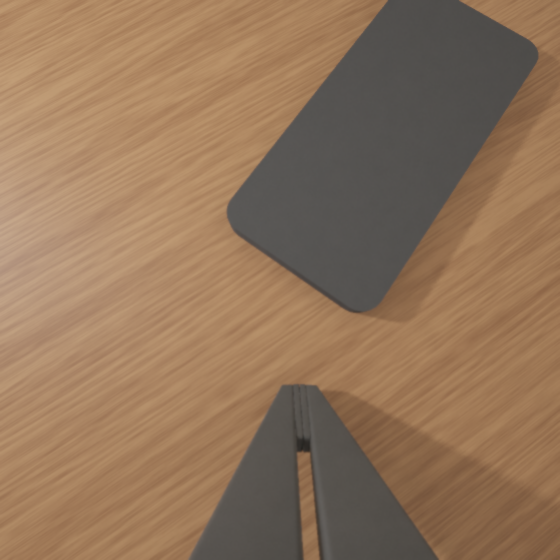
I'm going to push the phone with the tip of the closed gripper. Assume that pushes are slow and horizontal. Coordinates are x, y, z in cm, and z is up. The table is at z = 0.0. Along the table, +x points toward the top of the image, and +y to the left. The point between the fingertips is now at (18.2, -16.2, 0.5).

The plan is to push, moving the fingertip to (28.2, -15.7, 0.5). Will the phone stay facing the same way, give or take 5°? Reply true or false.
false

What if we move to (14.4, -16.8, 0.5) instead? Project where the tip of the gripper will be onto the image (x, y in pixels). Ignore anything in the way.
(315, 492)

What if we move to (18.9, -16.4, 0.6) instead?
(304, 374)
